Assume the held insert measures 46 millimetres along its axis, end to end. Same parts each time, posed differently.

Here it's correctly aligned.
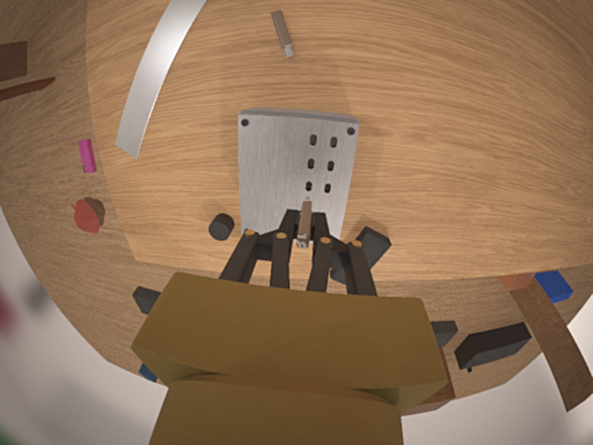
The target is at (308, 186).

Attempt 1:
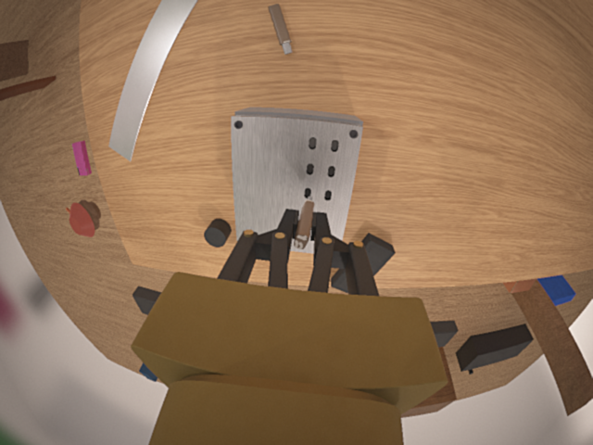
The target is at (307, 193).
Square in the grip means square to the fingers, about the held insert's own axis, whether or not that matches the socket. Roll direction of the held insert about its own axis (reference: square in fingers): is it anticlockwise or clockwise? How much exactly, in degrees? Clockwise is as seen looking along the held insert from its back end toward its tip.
Clockwise, 17 degrees
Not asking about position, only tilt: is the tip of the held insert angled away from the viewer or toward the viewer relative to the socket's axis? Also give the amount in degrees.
Toward, 1 degree
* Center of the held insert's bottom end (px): (309, 200)

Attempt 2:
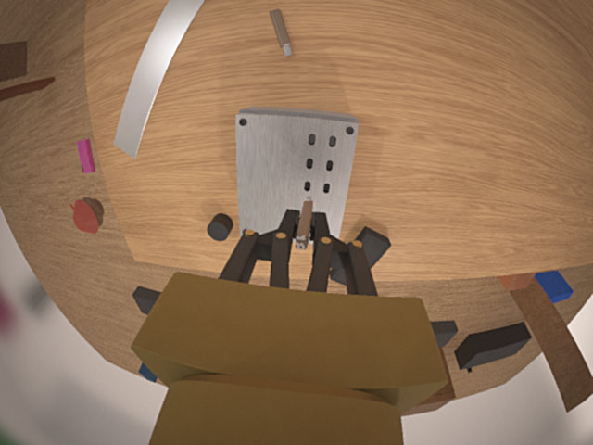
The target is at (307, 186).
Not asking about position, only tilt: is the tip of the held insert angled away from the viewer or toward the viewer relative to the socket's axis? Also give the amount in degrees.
Toward, 2 degrees
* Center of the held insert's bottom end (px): (309, 200)

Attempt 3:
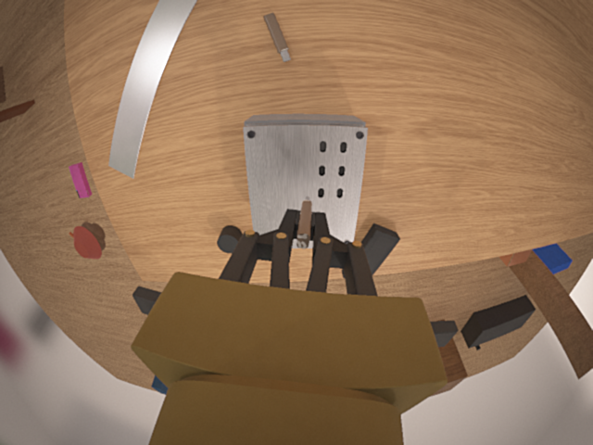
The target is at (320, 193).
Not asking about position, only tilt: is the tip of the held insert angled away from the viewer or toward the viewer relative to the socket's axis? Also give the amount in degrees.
Away, 2 degrees
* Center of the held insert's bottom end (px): (307, 200)

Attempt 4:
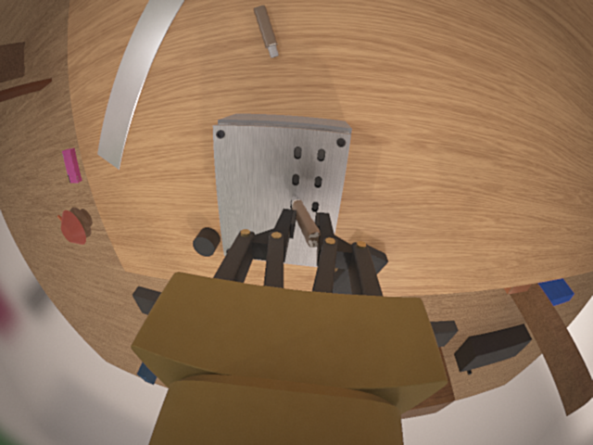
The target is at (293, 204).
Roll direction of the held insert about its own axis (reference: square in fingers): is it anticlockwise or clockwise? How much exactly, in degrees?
0 degrees
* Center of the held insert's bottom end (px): (293, 200)

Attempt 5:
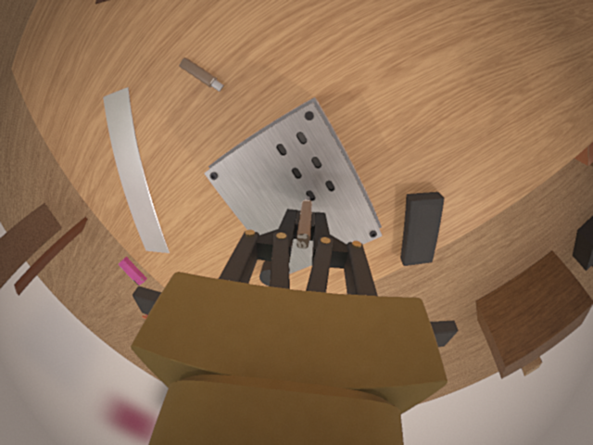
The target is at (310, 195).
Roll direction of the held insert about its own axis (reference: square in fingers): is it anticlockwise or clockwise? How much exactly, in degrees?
0 degrees
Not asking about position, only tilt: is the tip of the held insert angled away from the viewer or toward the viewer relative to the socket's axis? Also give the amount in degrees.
0 degrees
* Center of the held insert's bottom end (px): (307, 200)

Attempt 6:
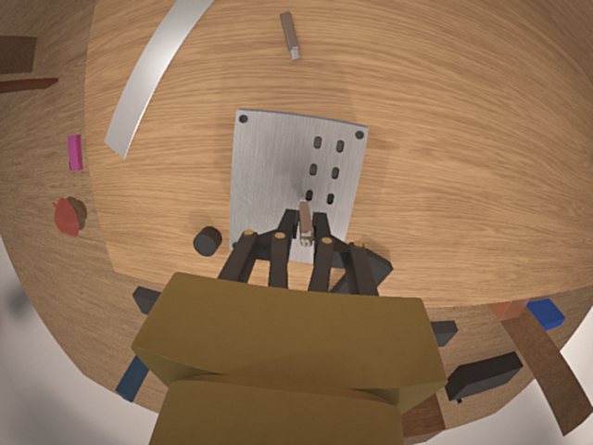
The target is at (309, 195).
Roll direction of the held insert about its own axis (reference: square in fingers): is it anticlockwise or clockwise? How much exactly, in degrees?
0 degrees
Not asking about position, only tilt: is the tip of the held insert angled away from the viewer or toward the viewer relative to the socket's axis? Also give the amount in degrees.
Toward, 5 degrees
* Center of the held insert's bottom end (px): (302, 201)

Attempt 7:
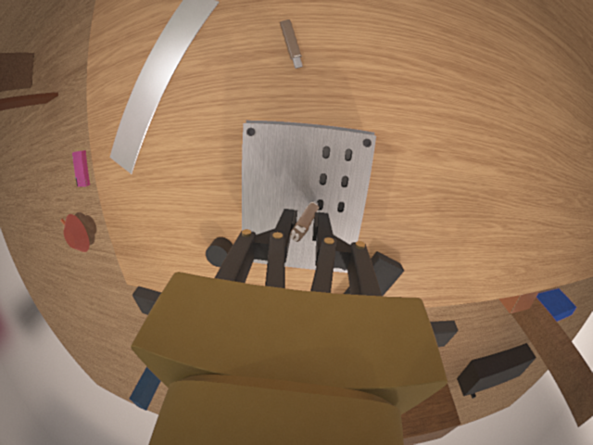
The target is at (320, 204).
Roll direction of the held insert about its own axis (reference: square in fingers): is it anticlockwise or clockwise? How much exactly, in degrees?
Clockwise, 30 degrees
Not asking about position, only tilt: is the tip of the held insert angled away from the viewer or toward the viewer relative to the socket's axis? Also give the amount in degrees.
Away, 2 degrees
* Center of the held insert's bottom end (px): (313, 205)
